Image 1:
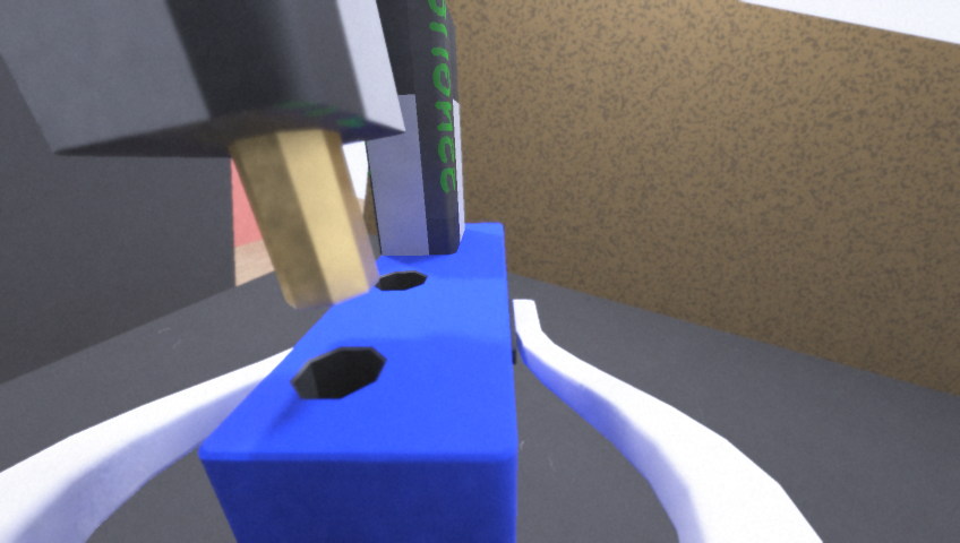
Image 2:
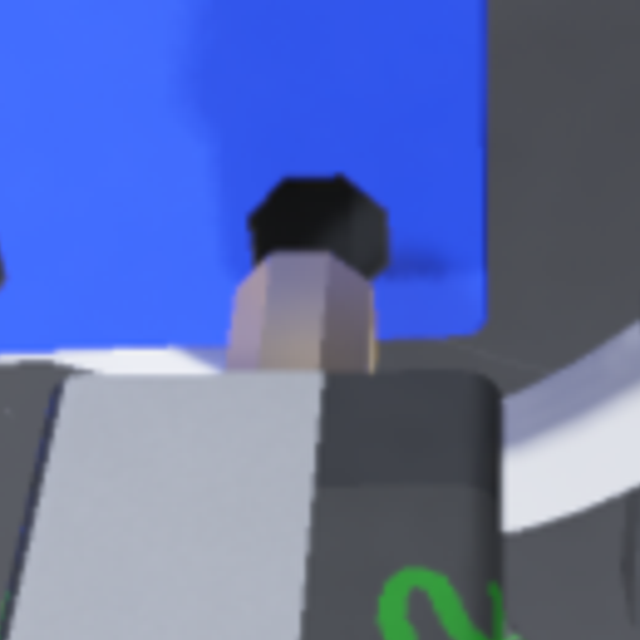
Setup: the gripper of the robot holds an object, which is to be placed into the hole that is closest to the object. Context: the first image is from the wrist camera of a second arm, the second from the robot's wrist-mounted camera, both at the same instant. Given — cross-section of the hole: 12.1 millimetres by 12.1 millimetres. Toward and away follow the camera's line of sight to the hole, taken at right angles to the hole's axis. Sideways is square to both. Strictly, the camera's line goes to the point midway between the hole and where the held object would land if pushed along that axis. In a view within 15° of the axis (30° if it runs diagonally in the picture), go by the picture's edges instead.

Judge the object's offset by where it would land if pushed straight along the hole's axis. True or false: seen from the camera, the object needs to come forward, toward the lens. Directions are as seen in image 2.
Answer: False

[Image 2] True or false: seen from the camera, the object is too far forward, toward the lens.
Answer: True

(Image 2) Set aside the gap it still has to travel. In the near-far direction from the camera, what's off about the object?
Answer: It's too near the camera.

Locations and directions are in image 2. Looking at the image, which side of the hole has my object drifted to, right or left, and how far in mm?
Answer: Left, 0.8 mm

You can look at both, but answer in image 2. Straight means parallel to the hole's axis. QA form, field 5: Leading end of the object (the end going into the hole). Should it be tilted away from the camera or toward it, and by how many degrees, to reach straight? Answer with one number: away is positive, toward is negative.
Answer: 9°

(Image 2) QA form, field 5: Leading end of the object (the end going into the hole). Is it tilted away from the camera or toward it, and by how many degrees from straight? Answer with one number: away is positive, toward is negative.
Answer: -9°

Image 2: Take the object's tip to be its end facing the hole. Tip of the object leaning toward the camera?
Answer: Yes

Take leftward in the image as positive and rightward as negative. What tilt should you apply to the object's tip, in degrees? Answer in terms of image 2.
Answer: 3°

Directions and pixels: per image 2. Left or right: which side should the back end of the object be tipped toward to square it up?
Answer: Right

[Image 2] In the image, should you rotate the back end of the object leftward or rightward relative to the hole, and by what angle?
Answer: Rightward, 3°
